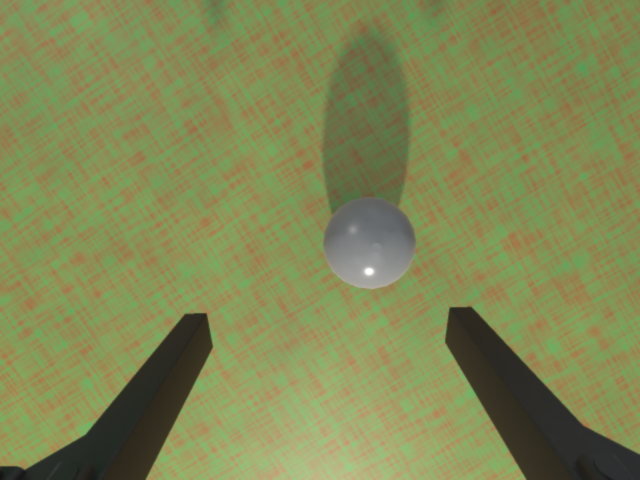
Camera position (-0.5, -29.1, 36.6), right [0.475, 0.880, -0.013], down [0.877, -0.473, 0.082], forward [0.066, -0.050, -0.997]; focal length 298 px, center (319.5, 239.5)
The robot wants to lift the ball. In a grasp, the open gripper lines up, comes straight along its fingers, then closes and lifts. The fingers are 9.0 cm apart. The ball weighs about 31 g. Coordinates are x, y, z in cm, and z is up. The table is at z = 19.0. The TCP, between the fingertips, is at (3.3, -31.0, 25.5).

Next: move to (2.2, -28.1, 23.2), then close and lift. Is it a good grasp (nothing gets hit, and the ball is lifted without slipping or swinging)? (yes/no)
no

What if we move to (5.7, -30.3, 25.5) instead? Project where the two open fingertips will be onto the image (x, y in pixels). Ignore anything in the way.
(256, 376) and (491, 371)

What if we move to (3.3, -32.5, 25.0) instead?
(181, 344) and (406, 339)

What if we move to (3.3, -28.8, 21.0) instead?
(278, 278) and (449, 274)

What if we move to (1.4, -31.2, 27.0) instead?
(159, 302) and (434, 295)
